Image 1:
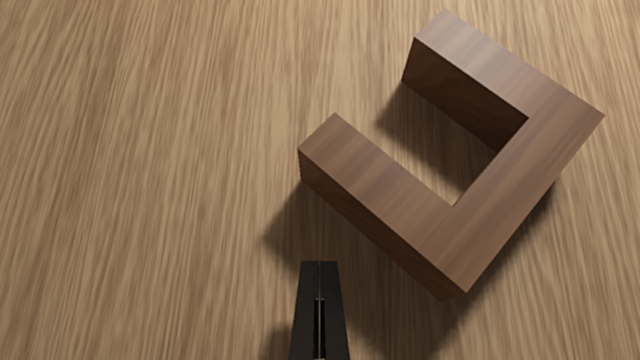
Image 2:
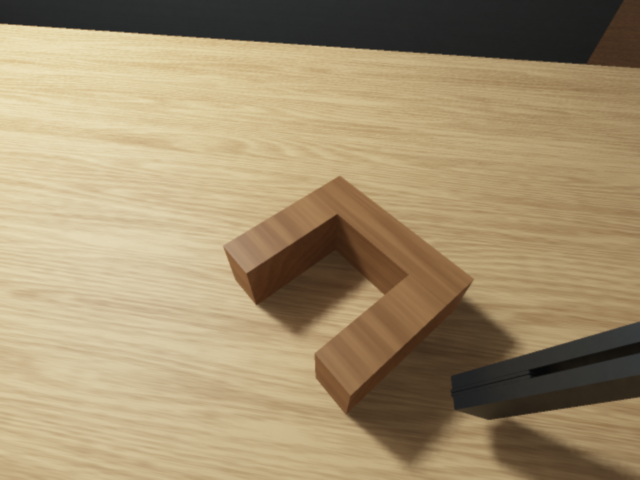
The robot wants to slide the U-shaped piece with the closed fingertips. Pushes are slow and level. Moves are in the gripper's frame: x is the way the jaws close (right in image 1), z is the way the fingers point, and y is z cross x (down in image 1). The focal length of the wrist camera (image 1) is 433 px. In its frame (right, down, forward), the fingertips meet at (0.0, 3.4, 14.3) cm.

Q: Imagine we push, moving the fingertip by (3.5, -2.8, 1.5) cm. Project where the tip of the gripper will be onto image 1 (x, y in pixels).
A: (417, 193)

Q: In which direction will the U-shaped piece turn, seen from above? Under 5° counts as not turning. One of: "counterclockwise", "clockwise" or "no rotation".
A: no rotation

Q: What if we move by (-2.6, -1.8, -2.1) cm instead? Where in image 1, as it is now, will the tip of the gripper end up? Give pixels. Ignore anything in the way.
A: (223, 249)

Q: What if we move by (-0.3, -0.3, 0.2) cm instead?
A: (311, 272)

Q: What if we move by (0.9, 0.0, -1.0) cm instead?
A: (348, 296)
